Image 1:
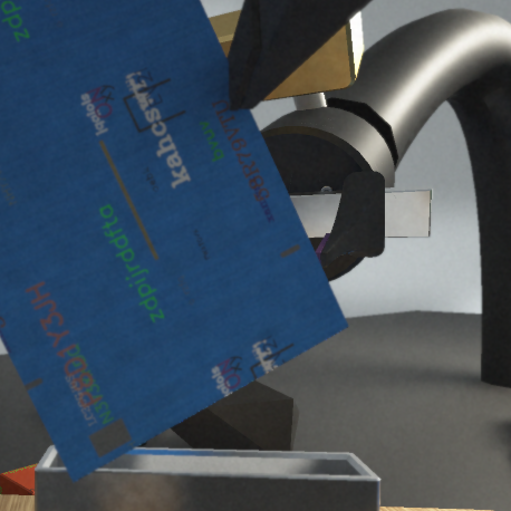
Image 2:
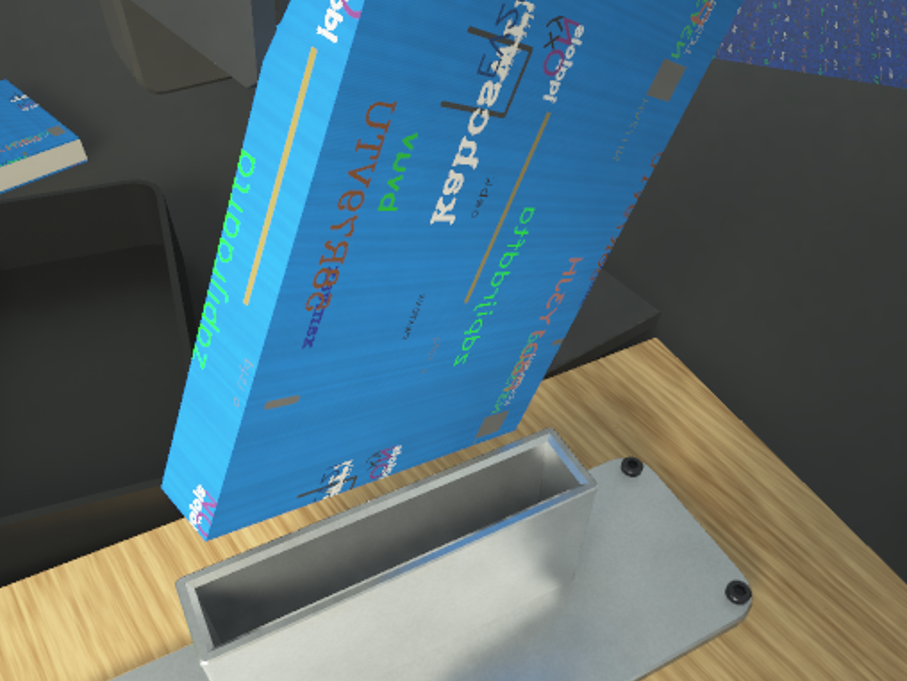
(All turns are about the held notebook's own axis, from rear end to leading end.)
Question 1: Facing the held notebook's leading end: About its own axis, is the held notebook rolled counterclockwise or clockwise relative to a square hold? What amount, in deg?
Clockwise, 13 degrees

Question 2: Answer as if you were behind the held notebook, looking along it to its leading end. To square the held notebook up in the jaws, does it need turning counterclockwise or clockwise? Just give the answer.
Clockwise
